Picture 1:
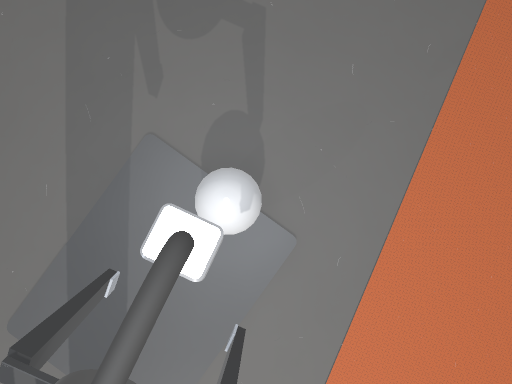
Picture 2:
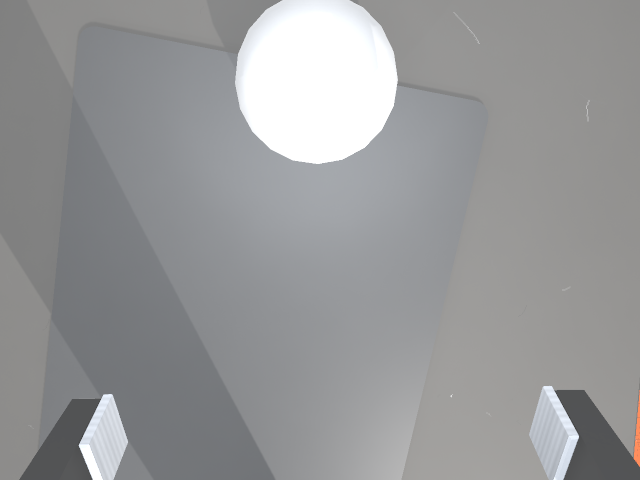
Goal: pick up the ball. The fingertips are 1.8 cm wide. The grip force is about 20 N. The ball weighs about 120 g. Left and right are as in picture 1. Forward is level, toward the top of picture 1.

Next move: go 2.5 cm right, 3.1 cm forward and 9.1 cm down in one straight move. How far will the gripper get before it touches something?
All the way
